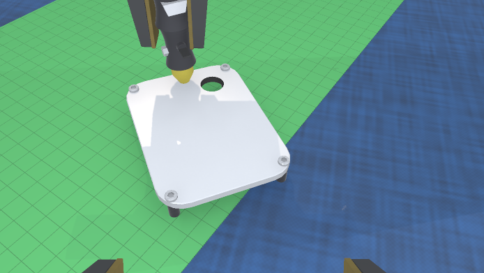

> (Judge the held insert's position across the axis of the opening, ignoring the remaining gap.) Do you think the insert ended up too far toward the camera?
No

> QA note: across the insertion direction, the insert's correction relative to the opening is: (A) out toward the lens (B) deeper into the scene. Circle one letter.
A

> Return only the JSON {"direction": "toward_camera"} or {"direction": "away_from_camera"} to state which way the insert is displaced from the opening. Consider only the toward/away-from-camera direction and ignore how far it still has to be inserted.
{"direction": "away_from_camera"}

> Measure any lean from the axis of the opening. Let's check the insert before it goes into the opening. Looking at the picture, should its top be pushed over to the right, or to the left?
Right

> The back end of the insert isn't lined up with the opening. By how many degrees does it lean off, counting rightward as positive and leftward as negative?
-3°

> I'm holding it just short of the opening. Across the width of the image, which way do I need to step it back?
To the right.

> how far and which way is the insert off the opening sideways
15.1 mm left
